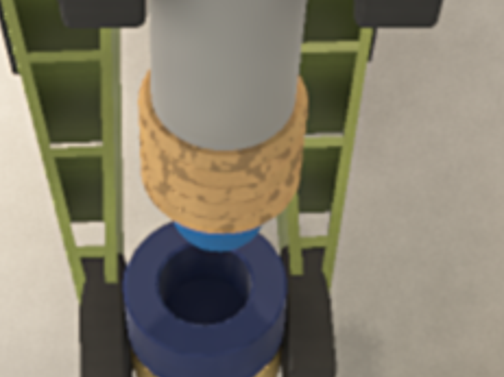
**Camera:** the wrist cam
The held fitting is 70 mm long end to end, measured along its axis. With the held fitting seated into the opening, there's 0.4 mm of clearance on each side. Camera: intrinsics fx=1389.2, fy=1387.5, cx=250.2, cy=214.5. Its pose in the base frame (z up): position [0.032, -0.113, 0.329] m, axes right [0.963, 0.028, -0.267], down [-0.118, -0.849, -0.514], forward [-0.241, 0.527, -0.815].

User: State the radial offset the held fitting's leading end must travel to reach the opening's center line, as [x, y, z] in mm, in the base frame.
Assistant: [-1.7, -3.7, 0.5]

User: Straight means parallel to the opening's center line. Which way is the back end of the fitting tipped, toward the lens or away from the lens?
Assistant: Away from the lens

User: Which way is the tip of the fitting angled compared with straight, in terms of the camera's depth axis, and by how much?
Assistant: Toward the camera, 2.7°

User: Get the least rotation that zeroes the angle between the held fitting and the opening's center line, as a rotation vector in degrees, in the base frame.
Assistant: [3, -1, -1]

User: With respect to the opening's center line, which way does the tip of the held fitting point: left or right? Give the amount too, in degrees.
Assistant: left, 1.5°

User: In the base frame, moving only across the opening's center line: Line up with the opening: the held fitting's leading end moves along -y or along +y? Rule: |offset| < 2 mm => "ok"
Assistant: -y

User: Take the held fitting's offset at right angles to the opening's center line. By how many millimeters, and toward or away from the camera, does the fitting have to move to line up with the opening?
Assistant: 4 mm toward the camera.

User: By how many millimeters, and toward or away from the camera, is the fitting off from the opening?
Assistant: 4 mm away from the camera.

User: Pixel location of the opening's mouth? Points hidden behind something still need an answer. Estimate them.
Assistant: (205, 282)

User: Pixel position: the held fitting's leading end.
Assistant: (218, 214)

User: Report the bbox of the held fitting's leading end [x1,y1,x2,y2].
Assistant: [175, 179, 262, 250]

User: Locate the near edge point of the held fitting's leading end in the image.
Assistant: (219, 251)

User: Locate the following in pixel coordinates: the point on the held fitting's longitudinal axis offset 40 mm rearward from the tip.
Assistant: (226, 9)

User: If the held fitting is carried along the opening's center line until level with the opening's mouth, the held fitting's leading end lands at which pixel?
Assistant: (218, 260)
